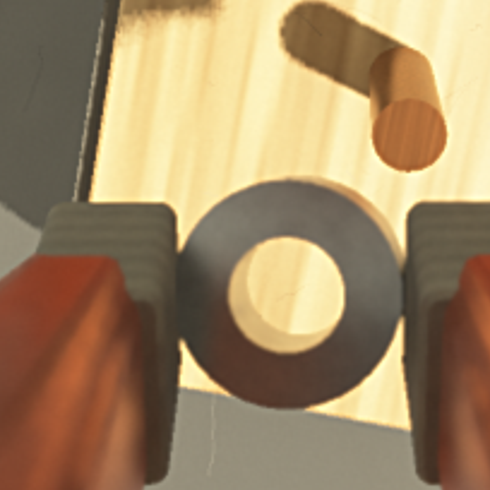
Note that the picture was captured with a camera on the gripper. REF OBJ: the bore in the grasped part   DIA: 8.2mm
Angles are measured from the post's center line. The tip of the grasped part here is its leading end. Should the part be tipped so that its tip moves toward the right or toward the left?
Its tip should move toward the left.
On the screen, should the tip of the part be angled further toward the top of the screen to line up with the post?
Yes
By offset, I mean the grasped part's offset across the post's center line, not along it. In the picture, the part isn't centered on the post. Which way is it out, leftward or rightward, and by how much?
Leftward, 9.9 mm
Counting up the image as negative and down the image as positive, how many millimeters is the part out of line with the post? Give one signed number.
+1.1 mm
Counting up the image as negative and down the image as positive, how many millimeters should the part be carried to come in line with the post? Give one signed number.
-1.1 mm
